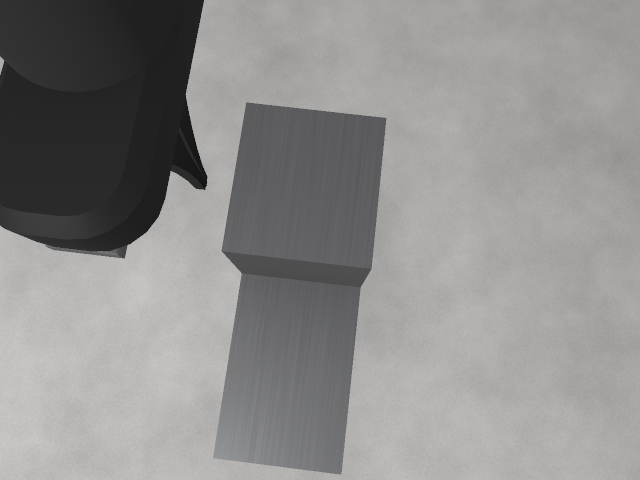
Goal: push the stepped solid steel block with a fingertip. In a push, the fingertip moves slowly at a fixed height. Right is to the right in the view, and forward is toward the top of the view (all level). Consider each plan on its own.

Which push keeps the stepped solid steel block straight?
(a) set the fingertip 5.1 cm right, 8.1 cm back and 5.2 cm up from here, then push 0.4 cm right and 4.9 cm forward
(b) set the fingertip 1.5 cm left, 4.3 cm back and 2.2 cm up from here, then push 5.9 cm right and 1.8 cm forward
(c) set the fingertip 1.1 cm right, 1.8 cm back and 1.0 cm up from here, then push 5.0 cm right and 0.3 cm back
(a)

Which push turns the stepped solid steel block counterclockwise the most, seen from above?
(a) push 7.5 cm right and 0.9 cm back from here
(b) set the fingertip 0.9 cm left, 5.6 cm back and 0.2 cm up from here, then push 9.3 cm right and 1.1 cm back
(b)

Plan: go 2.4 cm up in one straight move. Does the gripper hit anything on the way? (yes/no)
no

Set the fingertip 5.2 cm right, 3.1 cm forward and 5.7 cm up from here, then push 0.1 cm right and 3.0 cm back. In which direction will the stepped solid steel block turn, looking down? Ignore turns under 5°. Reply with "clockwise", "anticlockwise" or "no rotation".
no rotation

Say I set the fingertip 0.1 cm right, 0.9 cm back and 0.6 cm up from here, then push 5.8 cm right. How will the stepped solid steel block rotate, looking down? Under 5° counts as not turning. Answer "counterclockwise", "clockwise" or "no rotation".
clockwise

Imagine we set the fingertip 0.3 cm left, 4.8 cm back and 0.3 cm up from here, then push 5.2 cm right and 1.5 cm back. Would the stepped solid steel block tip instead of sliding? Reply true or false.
false

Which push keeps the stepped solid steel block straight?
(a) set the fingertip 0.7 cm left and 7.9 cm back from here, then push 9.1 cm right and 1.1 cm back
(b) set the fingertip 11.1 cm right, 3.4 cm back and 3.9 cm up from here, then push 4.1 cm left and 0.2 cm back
(b)

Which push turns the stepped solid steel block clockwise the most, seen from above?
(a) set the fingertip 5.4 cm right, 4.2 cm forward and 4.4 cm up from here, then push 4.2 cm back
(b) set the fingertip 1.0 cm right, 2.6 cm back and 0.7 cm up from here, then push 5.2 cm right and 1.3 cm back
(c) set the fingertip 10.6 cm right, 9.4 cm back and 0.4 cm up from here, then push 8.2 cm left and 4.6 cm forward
(c)

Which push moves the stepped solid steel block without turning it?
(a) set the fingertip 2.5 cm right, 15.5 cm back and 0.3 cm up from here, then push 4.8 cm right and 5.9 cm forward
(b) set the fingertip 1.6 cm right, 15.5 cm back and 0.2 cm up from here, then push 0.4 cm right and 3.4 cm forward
(b)

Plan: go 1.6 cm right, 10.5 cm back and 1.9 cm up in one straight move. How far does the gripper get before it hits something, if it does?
All the way

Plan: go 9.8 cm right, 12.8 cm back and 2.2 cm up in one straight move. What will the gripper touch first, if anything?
The stepped solid steel block
